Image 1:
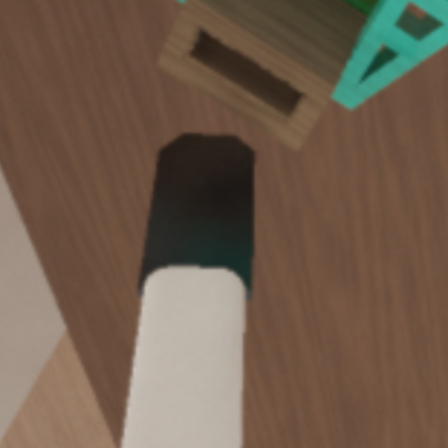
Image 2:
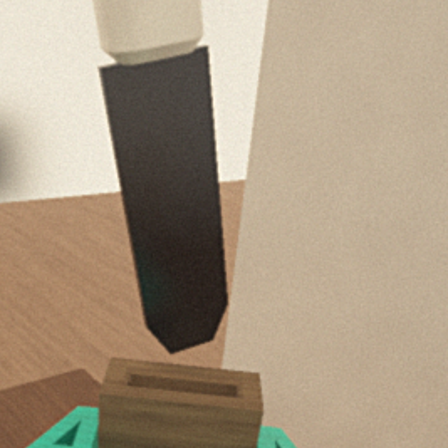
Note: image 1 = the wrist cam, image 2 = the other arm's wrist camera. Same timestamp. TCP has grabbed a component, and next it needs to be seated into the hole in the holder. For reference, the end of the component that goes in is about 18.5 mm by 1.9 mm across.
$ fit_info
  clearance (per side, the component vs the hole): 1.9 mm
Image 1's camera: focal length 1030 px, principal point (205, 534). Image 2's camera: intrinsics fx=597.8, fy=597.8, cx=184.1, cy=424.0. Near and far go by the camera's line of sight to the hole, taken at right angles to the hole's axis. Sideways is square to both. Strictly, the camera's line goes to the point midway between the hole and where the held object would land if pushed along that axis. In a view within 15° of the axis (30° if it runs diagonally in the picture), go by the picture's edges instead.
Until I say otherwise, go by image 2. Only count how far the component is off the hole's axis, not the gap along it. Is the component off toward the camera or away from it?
away
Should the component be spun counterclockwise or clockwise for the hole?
Clockwise
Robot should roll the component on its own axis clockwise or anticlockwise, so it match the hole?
clockwise
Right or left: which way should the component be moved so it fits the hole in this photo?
left
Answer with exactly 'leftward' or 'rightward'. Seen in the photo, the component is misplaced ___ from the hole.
rightward
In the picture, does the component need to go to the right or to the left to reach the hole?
It needs to go to the left.
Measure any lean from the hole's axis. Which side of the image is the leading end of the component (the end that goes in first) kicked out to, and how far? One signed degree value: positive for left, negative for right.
-12°
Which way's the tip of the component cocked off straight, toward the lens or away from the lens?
Away
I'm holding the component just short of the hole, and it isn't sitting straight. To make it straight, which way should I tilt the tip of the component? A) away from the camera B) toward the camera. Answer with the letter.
B
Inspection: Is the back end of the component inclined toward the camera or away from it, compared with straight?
The back end is inclined 7° toward the camera.
